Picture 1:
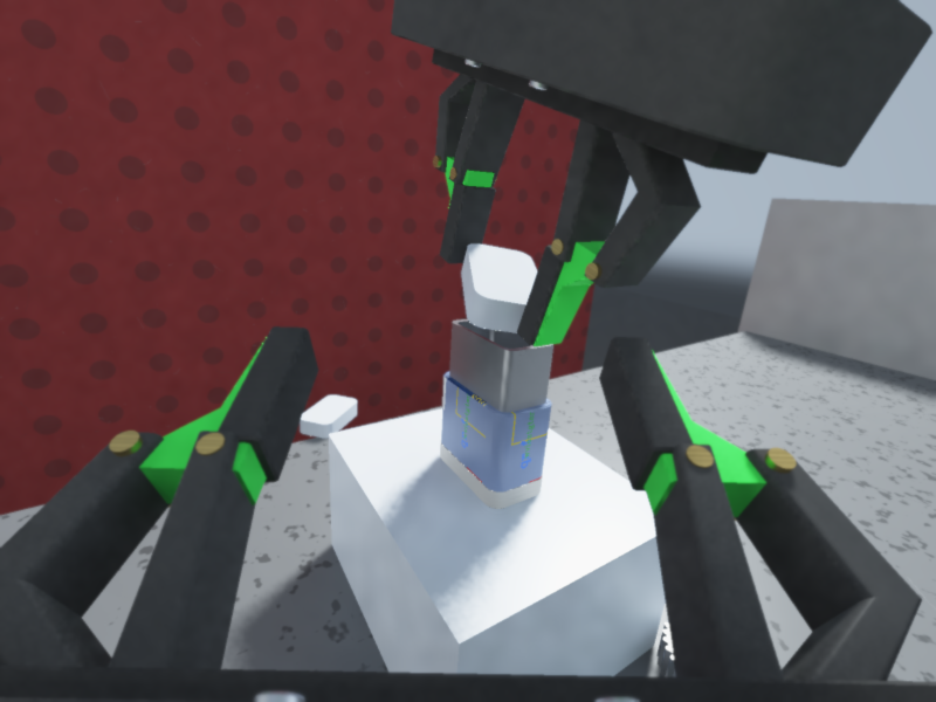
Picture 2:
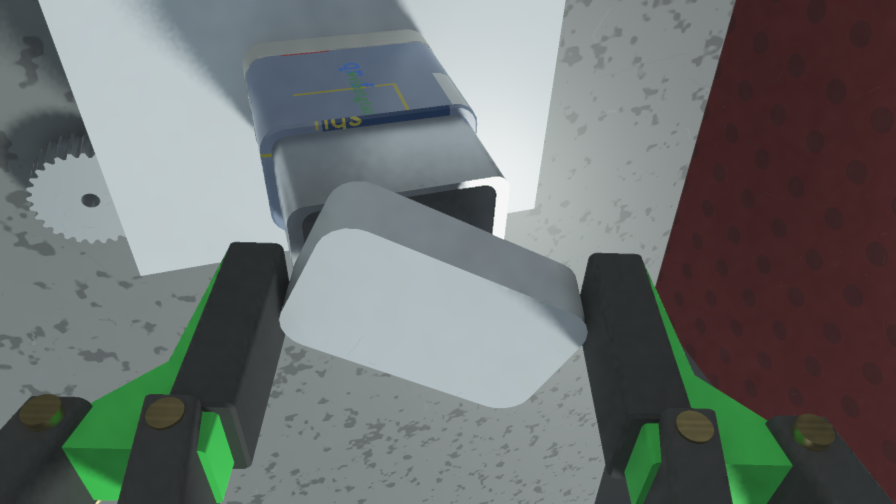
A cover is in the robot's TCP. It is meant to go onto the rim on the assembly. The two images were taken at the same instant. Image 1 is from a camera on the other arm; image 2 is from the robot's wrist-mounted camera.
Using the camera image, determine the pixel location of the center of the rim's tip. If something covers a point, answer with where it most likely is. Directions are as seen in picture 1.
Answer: (500, 332)
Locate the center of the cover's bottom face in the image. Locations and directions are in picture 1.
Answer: (497, 299)
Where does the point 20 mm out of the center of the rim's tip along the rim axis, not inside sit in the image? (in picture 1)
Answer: (504, 282)
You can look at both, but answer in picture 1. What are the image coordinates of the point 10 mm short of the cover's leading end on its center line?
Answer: (504, 277)
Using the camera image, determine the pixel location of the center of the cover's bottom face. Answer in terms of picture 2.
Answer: (435, 279)
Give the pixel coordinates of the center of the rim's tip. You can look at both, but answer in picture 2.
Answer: (403, 240)
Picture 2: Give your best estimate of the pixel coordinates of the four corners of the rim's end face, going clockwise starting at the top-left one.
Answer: (284, 209), (511, 174), (500, 264), (299, 303)
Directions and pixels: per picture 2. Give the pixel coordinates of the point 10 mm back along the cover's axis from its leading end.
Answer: (434, 320)
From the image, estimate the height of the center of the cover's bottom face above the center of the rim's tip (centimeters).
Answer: 1.28 cm
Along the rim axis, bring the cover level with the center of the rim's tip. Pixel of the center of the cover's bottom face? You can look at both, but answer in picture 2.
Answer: (416, 234)
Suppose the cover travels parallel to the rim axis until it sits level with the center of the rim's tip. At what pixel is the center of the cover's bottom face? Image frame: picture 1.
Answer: (495, 330)
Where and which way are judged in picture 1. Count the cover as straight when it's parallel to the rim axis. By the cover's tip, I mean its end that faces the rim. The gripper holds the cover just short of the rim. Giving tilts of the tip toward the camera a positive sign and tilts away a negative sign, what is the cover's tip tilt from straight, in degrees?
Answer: -15°
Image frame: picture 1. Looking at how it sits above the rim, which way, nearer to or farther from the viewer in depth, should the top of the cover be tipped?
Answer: Away from the viewer
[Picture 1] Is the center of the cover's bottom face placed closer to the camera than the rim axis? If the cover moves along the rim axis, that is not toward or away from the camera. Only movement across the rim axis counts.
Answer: No
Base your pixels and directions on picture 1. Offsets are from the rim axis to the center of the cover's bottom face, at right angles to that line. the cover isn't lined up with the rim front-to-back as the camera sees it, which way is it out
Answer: back, away from the camera
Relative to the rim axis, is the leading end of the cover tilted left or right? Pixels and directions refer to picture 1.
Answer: Left
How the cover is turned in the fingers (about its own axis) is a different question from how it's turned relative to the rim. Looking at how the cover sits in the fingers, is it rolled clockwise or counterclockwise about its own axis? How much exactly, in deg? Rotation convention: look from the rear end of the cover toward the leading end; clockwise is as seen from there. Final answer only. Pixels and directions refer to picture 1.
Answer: Clockwise, 26 deg
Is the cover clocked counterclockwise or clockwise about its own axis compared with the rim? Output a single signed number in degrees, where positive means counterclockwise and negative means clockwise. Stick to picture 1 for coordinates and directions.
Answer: -26
